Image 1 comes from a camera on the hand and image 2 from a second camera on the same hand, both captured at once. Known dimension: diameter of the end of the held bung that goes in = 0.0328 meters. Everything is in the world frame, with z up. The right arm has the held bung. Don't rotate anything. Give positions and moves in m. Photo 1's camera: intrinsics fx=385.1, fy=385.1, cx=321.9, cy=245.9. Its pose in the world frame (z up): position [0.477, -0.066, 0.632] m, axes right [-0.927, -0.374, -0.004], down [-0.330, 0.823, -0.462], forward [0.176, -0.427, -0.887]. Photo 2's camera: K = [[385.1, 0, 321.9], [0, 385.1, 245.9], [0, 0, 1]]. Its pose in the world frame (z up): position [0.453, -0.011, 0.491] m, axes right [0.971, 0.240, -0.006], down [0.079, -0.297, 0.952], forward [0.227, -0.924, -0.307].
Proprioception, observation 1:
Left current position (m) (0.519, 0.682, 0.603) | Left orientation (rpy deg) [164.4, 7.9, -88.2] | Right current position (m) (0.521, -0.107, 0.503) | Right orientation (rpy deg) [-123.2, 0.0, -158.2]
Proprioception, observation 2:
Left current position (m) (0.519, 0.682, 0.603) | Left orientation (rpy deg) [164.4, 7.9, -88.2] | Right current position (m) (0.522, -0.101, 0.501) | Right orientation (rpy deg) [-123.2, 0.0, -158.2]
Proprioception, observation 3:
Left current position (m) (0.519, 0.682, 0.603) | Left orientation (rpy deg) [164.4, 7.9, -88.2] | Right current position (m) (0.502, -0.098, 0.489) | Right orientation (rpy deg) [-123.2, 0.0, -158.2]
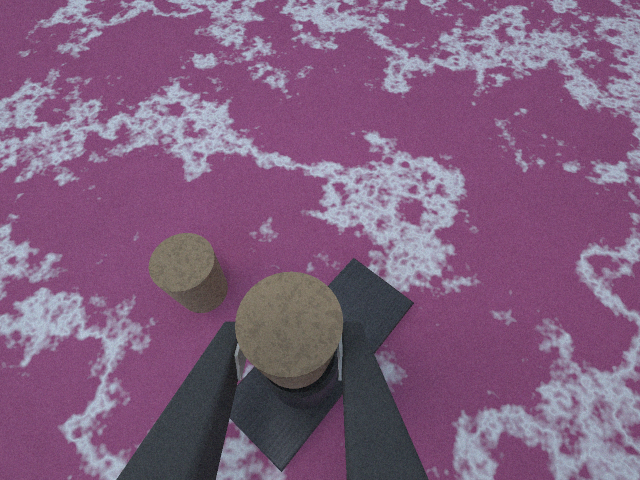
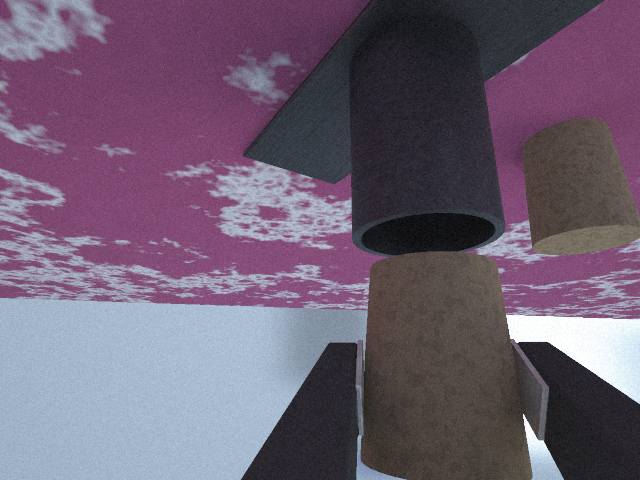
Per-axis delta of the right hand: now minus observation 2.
(-0.020, 0.003, -0.012)
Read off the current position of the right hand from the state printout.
(0.502, -0.098, 0.489)
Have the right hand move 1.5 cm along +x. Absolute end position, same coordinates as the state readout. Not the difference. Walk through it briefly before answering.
Now at (0.502, -0.098, 0.489)
Move by (0.015, 0.000, 0.000)
x: 0.502 + 0.015 = 0.517
y: -0.098 + 0.000 = -0.098
z: 0.489 + 0.000 = 0.489
Answer: (0.517, -0.098, 0.489)
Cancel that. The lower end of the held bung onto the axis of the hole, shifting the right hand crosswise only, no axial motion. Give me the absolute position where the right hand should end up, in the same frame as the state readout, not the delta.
(0.502, -0.099, 0.489)
